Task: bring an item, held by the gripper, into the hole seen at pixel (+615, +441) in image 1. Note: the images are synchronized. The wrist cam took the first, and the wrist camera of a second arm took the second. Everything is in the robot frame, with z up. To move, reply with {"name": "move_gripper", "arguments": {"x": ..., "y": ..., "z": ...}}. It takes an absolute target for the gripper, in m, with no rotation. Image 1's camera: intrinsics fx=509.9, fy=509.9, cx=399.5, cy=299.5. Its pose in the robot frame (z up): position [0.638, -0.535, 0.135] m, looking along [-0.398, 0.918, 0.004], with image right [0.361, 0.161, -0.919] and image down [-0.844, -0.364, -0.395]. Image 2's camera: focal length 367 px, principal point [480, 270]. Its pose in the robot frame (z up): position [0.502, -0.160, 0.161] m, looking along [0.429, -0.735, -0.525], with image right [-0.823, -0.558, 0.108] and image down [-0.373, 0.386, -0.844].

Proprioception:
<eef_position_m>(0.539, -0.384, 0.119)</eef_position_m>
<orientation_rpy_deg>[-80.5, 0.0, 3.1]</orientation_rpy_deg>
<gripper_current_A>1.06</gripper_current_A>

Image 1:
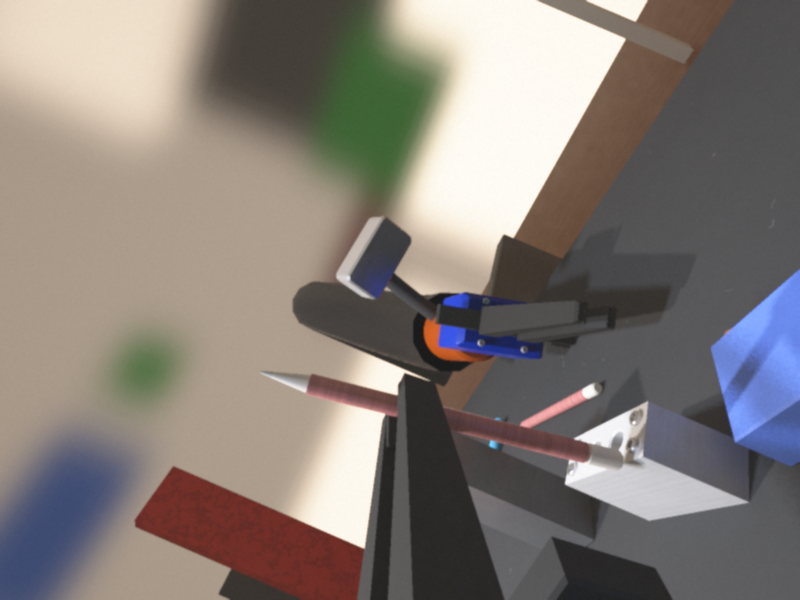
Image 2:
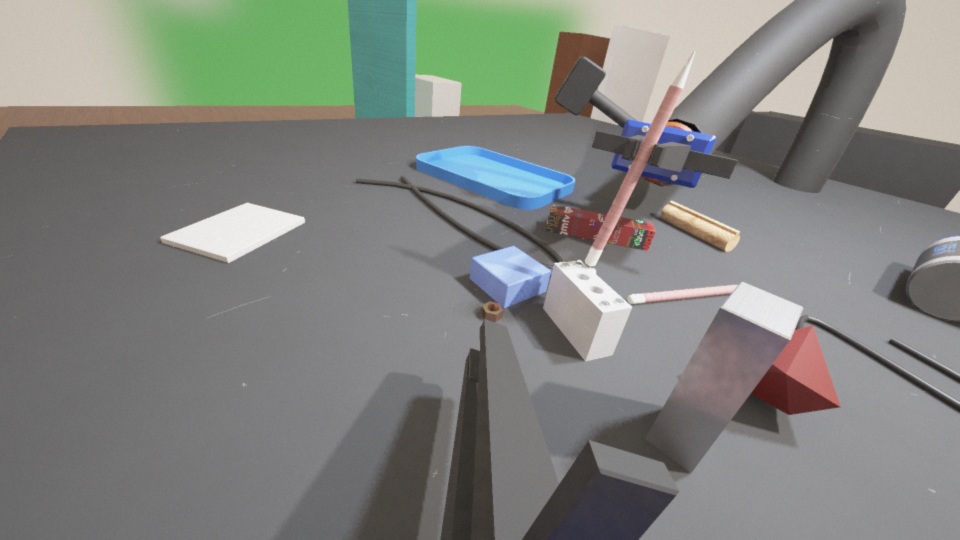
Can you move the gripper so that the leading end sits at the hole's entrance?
{"name": "move_gripper", "arguments": {"x": 0.538, "y": -0.370, "z": 0.116}}
